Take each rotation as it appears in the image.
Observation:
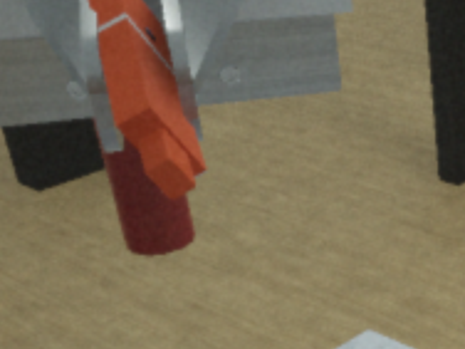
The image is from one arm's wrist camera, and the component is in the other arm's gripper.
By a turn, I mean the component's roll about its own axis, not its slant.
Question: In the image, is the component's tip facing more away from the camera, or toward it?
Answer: Toward
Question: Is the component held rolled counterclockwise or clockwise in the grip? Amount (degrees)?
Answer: 25° counterclockwise
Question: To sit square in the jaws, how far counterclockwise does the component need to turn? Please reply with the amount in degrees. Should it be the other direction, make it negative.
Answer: -25
